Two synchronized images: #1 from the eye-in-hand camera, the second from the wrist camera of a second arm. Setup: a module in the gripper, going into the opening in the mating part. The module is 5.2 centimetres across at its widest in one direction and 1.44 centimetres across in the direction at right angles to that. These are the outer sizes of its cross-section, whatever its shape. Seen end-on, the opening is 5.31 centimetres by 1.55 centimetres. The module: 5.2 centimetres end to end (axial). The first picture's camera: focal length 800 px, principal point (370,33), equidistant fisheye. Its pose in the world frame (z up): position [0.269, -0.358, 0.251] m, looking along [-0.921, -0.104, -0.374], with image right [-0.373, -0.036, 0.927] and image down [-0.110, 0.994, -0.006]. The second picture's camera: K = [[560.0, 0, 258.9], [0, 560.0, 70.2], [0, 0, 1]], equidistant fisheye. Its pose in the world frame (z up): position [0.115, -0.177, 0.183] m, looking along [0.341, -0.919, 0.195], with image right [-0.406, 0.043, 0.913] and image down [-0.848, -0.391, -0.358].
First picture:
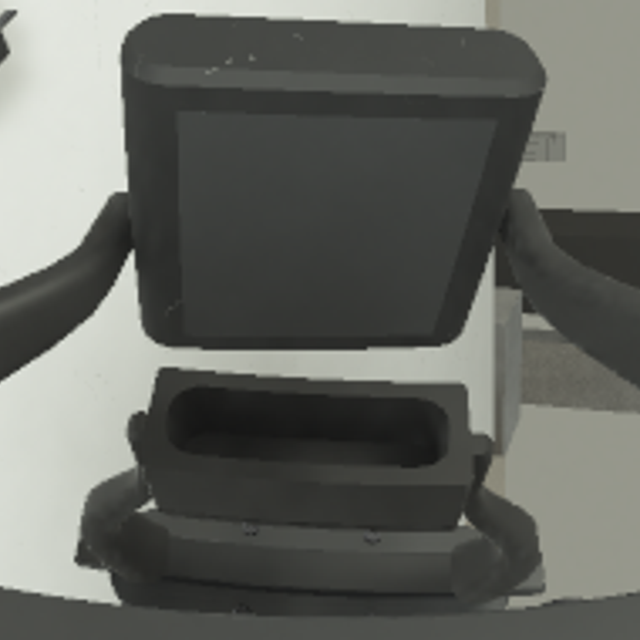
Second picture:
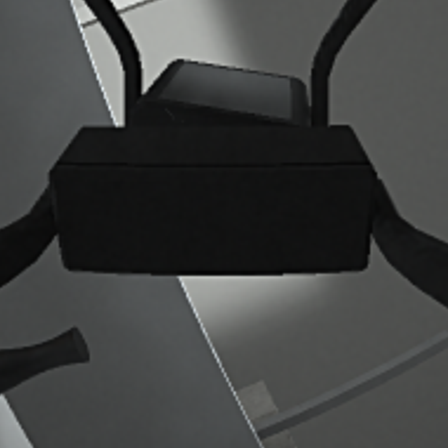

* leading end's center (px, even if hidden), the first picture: (304,319)

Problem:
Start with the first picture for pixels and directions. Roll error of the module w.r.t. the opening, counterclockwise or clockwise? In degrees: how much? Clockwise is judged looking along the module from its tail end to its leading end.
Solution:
counterclockwise, 8 deg

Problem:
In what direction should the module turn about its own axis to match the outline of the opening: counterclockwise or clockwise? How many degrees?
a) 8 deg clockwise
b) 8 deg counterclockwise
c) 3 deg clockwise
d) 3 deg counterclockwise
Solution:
a
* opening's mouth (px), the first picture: (307,428)
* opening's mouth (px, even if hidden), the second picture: (215,174)
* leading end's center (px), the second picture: (218,139)
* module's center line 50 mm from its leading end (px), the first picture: (338,63)

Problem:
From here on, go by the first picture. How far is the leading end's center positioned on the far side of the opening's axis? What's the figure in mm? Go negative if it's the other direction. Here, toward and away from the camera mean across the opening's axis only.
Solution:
3.3

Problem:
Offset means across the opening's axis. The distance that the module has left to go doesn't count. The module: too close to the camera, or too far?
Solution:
Too far

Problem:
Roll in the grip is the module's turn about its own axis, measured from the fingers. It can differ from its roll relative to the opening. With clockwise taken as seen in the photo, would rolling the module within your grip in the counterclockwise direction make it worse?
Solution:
Yes
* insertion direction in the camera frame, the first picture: [-0.04, 0.85, 0.53]
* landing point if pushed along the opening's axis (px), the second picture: (214,188)
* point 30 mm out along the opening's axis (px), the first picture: (304,334)
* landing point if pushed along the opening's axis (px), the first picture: (307,413)

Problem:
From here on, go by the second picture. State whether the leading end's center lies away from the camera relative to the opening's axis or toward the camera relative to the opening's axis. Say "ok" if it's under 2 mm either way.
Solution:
away

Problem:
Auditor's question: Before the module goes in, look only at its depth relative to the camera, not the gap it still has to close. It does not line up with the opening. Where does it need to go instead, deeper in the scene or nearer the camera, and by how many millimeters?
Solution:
Nearer the camera, 3.3 mm
